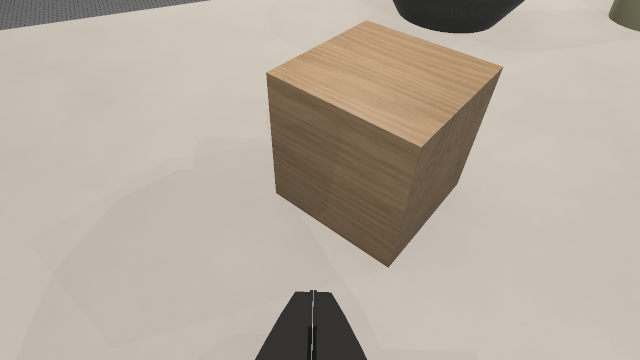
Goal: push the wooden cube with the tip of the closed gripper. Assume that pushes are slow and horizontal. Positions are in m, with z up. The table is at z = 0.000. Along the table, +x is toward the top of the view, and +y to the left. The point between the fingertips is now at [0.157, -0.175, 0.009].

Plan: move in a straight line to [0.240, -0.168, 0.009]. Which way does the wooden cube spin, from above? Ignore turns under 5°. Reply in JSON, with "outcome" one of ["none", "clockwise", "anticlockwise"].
{"outcome": "clockwise"}

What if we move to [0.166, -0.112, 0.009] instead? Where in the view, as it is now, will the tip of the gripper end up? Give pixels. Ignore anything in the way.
[131, 286]
